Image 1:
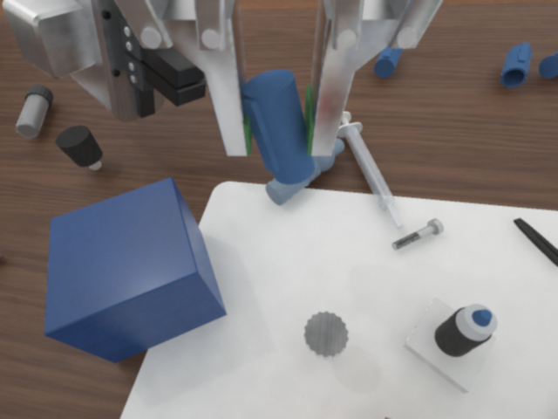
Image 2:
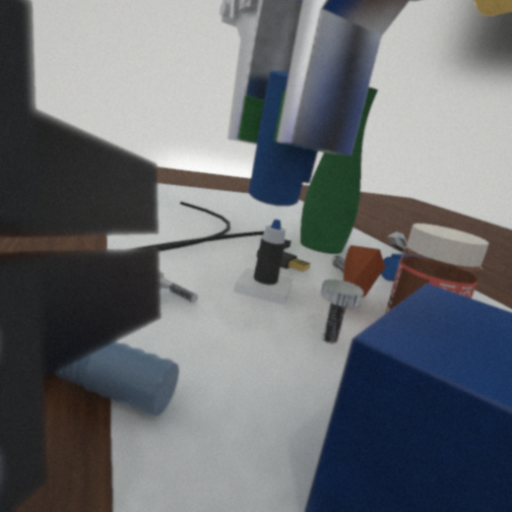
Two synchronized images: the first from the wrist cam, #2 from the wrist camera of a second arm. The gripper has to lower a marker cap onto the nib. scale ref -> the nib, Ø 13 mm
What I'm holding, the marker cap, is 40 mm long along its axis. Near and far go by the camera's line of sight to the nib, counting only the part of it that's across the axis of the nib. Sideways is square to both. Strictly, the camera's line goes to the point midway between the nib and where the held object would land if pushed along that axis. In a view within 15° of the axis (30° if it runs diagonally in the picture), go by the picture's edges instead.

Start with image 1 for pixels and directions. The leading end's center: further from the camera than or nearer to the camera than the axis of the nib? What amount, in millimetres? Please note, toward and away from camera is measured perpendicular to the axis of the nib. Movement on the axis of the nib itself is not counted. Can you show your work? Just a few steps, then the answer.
Image 1: leading end at [294, 170], nib at [486, 314]
Image 2: leading end at [273, 196], nib at [277, 219]
Let g be the gap along the axis, d the offset away from image 1's camera, and s the offset to the right in image 1
s ≈ -87.4 mm
In image 1 it looks -14.3 mm out along the axis: 0.53 g + 0.7 d + 0.47 s = -14.3
In image 2 it looks 8.0 mm out along the axis: 0.98 g - 0.03 d + 0.21 s = 8.0
Solving: g = 27.4 mm, d = 17.5 mm
Final answer: Further, 17.5 mm
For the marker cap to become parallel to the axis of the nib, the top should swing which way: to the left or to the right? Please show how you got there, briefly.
Leading end at [294, 170]
30 mm back along its center line: [275, 108]
If it were straight, that would be at [290, 111]
The difference has a component of 15.1 px to the left
At about 2.56 px/mm, that's 15.1 / 2.56 = 5.9 mm
Its top leans asin(5.9 / 30) = 11° that way, so its leading end points to the right
Final answer: Right
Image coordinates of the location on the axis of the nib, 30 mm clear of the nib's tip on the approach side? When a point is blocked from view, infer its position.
[530, 282]
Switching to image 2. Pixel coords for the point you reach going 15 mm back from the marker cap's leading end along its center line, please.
[282, 155]
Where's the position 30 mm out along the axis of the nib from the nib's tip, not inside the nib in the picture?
[287, 168]
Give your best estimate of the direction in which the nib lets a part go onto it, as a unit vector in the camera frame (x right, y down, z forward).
[-0.16, 0.94, 0.29]
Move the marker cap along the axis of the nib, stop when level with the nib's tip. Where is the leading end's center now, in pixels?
[259, 267]
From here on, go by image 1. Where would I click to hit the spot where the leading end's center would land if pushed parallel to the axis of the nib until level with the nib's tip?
[296, 208]
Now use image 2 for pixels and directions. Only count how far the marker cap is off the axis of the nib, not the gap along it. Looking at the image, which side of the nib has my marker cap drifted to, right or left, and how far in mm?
Left, 3.8 mm
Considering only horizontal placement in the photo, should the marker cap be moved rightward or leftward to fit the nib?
It should be moved rightward.
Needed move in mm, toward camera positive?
-89.2 mm
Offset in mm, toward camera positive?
89.2 mm
